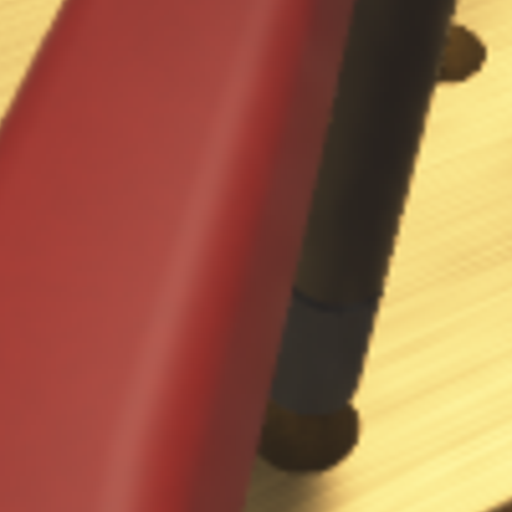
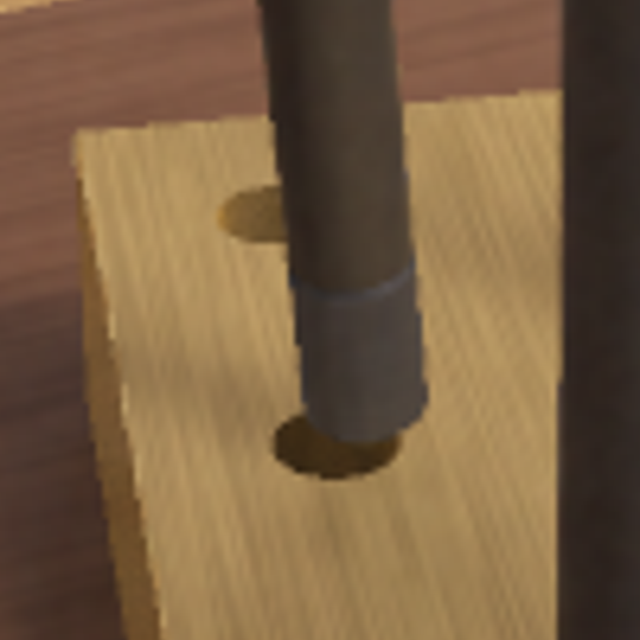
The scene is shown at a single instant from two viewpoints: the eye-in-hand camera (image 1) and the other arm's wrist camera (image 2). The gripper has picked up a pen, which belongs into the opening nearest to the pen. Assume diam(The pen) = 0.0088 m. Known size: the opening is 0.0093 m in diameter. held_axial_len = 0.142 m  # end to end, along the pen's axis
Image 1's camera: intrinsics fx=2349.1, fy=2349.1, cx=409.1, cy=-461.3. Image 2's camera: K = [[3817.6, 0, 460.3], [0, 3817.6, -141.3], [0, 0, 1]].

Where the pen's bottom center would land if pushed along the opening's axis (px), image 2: [367, 448]
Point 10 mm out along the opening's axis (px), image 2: [333, 320]
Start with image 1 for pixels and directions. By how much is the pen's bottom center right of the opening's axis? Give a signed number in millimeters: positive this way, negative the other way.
0
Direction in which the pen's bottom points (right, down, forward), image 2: [0.07, 0.85, 0.53]
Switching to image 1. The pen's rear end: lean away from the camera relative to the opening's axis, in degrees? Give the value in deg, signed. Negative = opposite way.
-1
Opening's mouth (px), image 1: [305, 427]
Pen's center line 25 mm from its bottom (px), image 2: [337, 122]
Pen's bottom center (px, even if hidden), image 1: [306, 379]
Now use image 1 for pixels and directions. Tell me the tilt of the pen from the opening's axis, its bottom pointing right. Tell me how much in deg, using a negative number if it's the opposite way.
-8
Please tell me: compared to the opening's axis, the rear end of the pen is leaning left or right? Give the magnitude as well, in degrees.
Right, 8°
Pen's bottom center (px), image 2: [366, 412]
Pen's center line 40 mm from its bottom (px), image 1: [391, 22]
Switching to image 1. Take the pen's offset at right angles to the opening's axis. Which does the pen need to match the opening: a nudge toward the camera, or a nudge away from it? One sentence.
It needs a nudge toward the camera.
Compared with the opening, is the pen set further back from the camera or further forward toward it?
Further back
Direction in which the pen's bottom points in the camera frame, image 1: [-0.18, 0.84, 0.50]
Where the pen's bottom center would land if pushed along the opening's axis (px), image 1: [306, 403]
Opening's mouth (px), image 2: [336, 442]
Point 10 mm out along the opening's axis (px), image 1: [306, 343]
